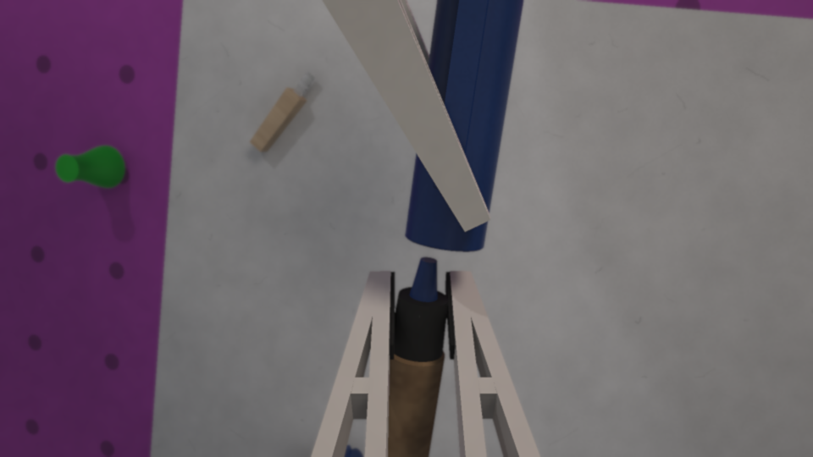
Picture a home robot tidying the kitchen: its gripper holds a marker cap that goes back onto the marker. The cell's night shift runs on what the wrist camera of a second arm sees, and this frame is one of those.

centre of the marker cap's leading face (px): x=444, y=241
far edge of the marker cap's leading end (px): x=444, y=234
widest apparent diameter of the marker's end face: 17 px
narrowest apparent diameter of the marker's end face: 5 px
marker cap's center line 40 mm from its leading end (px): x=475, y=30
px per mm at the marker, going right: 5.0
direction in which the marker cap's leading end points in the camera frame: [-0.13, 0.97, 0.19]
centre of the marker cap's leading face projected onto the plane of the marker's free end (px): x=440, y=264
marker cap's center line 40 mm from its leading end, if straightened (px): x=476, y=28
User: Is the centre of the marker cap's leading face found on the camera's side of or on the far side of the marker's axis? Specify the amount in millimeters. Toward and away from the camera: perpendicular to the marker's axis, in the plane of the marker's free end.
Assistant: camera's side, 1 mm
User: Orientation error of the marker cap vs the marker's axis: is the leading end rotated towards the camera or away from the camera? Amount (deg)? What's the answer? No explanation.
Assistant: towards, 5 degrees
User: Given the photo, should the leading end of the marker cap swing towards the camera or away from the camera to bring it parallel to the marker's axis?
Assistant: away
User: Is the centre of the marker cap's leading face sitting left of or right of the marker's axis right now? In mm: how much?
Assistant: right, 2 mm
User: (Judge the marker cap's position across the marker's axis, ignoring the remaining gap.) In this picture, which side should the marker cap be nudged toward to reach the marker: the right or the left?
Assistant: It should be nudged toward the left.
